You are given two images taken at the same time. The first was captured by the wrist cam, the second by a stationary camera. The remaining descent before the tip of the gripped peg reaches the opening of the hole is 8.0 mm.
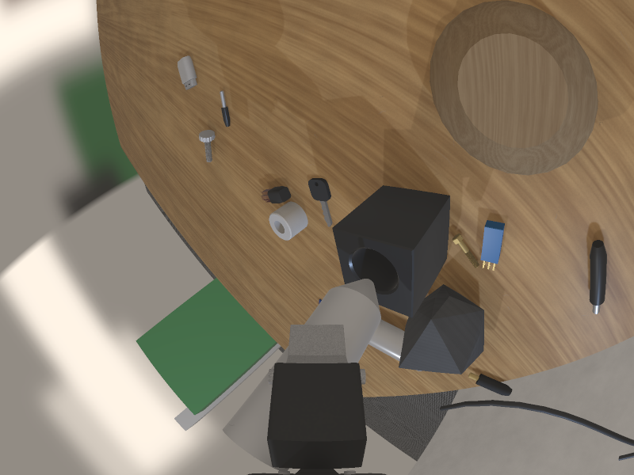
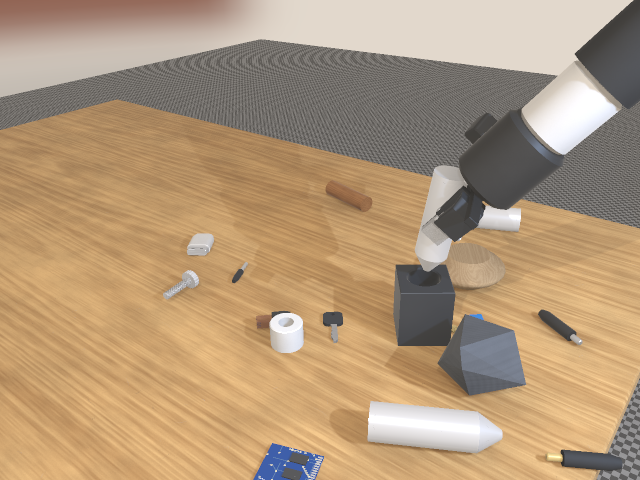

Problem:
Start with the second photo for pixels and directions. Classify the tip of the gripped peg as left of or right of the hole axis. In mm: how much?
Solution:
2.1 mm right

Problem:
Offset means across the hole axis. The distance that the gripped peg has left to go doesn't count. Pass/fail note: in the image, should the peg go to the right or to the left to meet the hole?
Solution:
To the left

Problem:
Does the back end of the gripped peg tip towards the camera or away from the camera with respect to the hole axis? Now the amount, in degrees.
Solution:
1° towards
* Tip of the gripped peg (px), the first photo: [368, 283]
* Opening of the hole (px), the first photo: [372, 272]
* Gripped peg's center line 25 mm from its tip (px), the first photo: [345, 320]
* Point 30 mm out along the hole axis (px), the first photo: [339, 310]
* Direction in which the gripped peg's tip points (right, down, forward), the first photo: [0.52, -0.59, 0.62]
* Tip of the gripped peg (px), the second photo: [426, 269]
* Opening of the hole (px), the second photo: [423, 276]
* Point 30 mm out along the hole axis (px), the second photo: [425, 247]
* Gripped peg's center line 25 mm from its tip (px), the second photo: [432, 245]
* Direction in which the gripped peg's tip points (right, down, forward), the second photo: [-0.12, 0.85, 0.52]
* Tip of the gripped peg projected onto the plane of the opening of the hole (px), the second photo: [426, 276]
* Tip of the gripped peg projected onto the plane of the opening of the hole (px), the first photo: [376, 273]
